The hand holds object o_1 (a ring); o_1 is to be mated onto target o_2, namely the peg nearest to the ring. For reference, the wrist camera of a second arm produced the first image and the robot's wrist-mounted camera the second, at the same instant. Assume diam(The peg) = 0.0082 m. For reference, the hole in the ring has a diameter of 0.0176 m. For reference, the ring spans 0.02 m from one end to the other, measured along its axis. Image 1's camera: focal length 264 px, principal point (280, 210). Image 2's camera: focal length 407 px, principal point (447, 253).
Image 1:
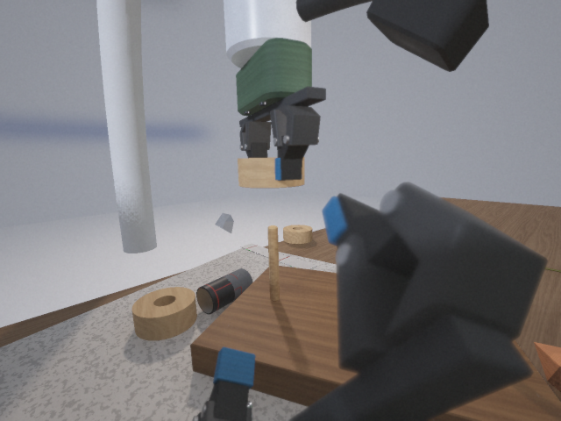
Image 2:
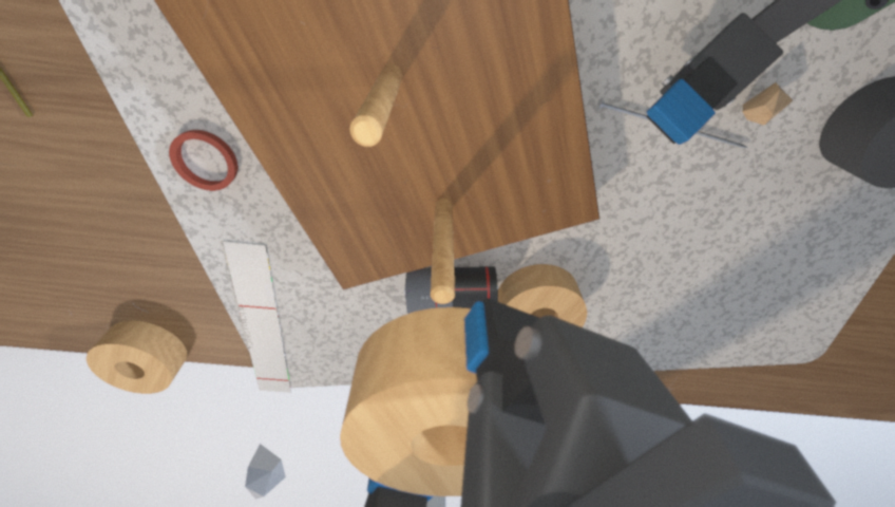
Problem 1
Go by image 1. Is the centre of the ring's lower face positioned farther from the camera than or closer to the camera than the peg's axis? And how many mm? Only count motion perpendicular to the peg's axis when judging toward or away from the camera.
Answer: Closer, 3.1 mm
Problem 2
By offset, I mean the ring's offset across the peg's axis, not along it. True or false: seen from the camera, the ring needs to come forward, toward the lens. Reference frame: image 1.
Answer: False
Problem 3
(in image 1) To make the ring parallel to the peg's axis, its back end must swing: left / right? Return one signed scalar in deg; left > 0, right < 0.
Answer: 0.1
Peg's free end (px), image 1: (272, 226)
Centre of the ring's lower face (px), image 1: (271, 184)
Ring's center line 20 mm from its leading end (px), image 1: (271, 157)
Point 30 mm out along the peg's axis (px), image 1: (271, 188)
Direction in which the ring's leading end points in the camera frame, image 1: [0.02, 0.98, 0.19]
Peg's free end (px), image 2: (442, 297)
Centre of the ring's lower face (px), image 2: (449, 374)
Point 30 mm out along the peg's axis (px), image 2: (441, 369)
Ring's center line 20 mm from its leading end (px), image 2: (449, 446)
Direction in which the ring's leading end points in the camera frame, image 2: [0.00, -0.59, 0.81]
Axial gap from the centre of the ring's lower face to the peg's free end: 33.4 mm
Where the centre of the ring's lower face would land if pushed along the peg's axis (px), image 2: (448, 291)
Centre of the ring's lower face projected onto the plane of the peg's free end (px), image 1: (273, 227)
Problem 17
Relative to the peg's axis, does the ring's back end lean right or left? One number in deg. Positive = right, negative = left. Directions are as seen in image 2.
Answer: -0.1
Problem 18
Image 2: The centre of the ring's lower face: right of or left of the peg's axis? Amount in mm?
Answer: Right, 2.1 mm
